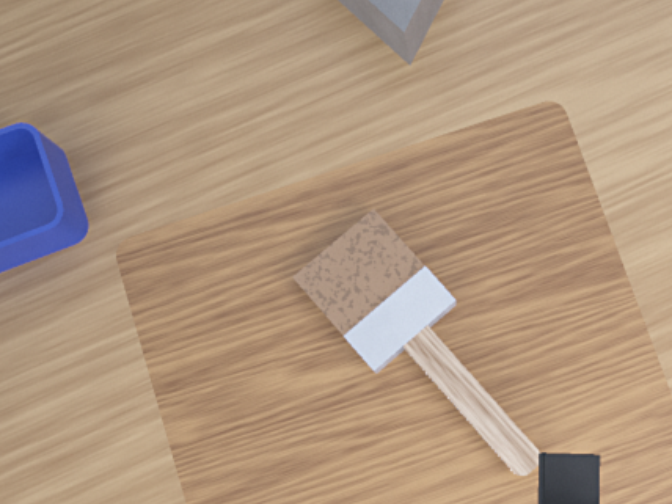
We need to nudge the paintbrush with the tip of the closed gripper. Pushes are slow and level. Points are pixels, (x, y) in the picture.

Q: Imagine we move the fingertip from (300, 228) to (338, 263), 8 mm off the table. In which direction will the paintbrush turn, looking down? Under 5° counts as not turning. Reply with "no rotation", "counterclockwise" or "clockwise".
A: no rotation
